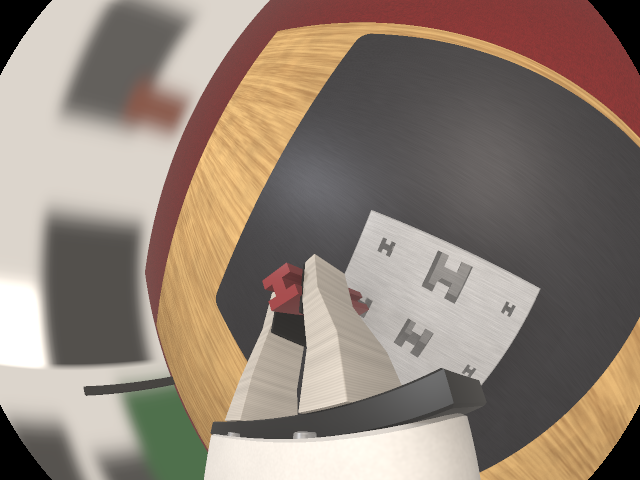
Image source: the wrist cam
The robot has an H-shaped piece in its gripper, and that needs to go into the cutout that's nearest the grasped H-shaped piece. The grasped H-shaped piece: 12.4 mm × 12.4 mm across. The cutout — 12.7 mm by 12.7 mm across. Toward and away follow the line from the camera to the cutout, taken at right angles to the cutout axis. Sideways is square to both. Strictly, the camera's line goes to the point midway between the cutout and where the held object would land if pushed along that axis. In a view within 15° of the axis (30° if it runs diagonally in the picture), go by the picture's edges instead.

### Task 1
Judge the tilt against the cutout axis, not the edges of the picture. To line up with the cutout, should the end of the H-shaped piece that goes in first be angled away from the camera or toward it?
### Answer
toward
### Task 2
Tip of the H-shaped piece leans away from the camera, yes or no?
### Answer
Yes
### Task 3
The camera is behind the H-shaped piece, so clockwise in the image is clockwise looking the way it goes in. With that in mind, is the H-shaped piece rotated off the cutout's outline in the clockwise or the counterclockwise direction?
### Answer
It's rotated off in the clockwise direction.
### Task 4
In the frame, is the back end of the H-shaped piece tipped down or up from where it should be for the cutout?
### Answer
up
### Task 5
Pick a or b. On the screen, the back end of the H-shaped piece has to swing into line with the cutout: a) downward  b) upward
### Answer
a
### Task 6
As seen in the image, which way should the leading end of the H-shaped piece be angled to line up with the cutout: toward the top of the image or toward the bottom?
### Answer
top
